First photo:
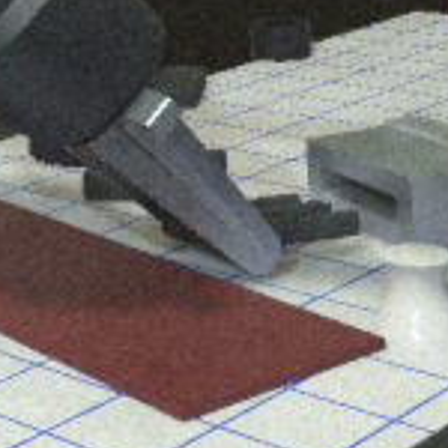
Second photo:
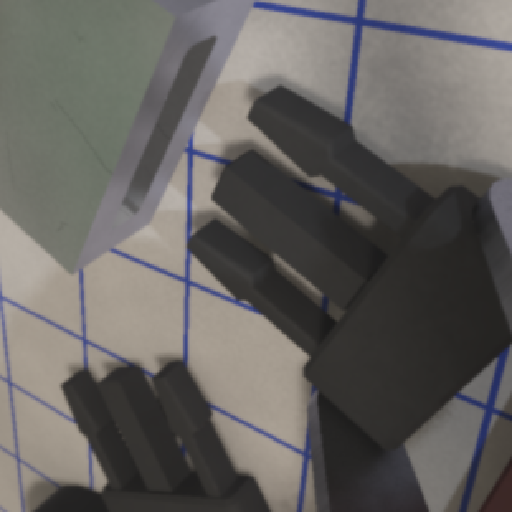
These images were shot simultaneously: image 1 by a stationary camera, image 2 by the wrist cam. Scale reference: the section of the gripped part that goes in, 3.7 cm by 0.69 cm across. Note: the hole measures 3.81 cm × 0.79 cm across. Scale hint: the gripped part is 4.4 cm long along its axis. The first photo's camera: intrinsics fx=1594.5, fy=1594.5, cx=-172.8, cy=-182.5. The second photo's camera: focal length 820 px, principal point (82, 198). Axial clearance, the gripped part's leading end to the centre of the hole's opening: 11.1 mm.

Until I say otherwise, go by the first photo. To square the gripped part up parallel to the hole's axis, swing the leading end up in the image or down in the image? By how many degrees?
Up, 2 degrees
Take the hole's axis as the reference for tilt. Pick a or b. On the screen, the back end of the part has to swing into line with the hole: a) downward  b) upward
a
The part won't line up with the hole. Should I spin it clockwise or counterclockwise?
Spin it 5° clockwise.
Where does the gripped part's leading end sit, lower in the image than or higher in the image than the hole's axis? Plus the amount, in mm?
Lower, 3.9 mm
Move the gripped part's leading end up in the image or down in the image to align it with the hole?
Up
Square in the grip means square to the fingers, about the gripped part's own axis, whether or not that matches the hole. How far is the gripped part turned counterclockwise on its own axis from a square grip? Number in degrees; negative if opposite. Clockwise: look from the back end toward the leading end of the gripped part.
+5
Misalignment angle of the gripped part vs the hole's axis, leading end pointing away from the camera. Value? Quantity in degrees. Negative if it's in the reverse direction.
+1
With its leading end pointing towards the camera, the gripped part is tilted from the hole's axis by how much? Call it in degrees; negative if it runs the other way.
-1
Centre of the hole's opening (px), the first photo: (357, 193)
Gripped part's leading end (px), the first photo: (326, 213)
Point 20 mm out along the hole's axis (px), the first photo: (298, 203)
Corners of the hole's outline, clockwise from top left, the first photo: (319, 165), (396, 196), (398, 224), (321, 190)
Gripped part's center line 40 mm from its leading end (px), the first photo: (205, 229)
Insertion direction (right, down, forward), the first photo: [0.96, -0.08, 0.28]
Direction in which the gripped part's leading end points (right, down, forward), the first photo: [0.96, -0.05, 0.28]
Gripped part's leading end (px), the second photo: (229, 172)
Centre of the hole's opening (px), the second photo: (160, 140)
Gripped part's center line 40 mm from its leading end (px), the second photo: (450, 352)
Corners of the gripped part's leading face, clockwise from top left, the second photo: (254, 100), (282, 83), (209, 230), (184, 248)
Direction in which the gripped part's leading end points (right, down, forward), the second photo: [-0.68, -0.62, 0.38]
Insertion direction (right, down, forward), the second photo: [-0.71, -0.61, 0.35]
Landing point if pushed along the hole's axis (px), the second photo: (176, 130)
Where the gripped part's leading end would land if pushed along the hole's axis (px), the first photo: (358, 207)
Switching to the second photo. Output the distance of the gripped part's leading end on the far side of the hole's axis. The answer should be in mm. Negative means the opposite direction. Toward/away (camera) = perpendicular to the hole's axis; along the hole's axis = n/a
+3.2
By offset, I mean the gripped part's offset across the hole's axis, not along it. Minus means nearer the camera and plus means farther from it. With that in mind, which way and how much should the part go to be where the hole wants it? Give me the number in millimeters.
-3.2 mm
